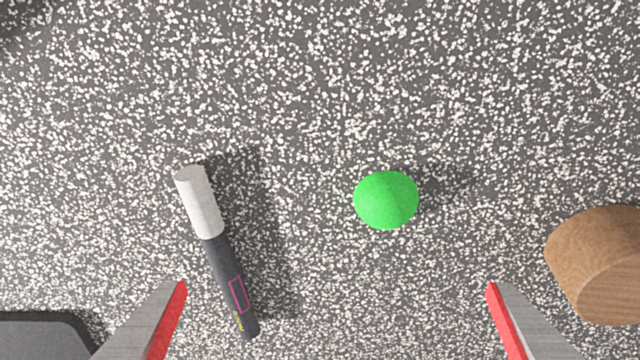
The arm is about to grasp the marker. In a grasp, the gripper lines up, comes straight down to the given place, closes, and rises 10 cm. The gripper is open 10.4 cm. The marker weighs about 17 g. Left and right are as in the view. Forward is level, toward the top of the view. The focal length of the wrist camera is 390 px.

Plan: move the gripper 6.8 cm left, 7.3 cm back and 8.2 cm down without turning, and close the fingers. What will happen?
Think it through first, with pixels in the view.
Open fingertips: (143, 257) and (306, 257)
Their height above the table: 0.6 cm
Way in: clear.
The fingers overlap it by 1.0 cm from their tips.
Width at the pads: 1.6 cm
Once gripped, the pads press on it about 5° from head-on.
Weight: about 17 g
Center of mass: (224, 264), 0.4 cm horizontally from the middle of where it's gripped
The pads can hold that.
Answer: It's held firmly, and lifts cleanly.
